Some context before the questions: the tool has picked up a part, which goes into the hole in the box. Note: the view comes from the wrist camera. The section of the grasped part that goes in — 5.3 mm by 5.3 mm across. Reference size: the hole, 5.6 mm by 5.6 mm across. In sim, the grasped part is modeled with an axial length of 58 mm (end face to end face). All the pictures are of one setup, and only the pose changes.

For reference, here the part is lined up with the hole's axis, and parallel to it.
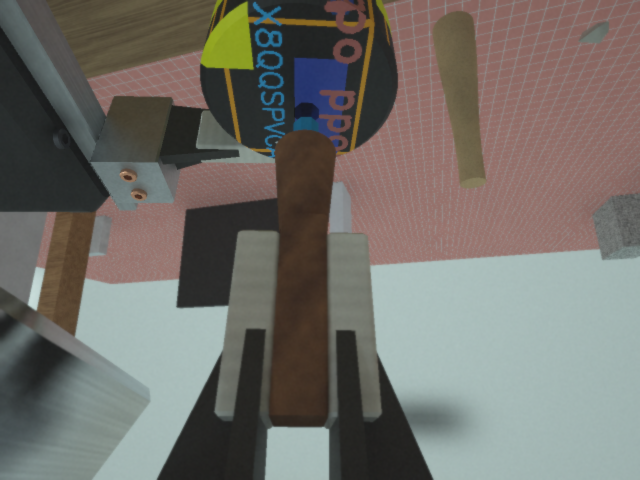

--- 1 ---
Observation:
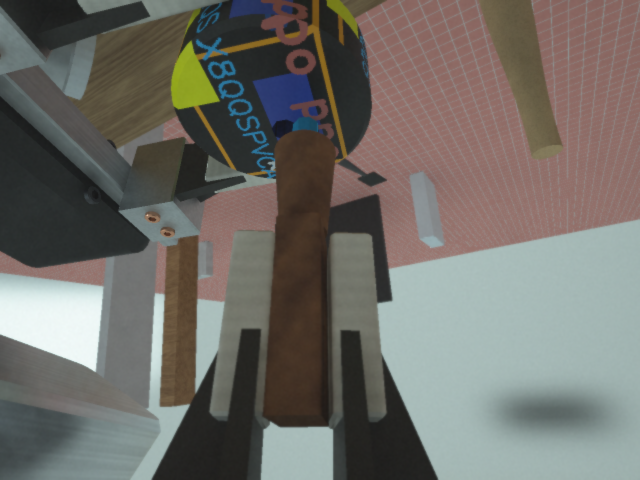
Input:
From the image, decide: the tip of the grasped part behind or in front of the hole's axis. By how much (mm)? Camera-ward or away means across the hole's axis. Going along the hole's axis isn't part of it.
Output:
2 mm in front

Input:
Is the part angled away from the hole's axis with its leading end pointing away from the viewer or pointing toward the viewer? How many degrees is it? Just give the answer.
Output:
0 degrees

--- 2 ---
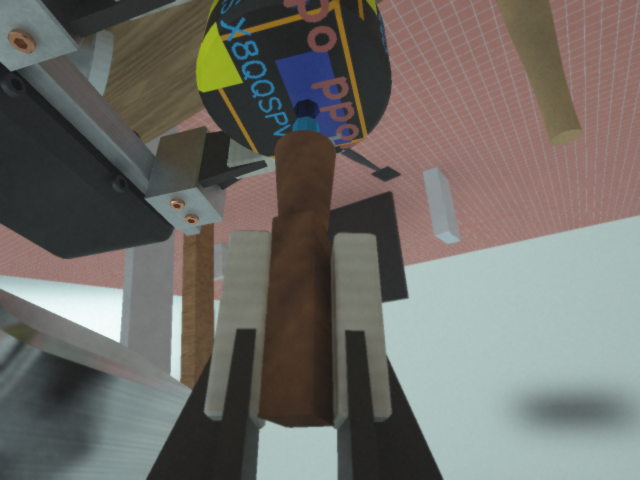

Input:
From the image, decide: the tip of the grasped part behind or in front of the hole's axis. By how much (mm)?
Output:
0 mm

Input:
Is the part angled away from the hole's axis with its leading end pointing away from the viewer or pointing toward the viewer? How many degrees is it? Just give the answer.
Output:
0 degrees

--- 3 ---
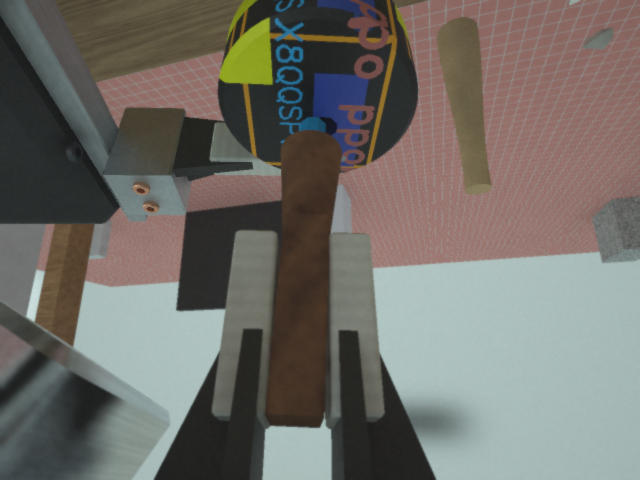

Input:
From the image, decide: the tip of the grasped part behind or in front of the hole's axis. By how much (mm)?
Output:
1 mm in front

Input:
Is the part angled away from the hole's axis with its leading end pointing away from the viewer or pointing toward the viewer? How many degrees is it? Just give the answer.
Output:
0 degrees
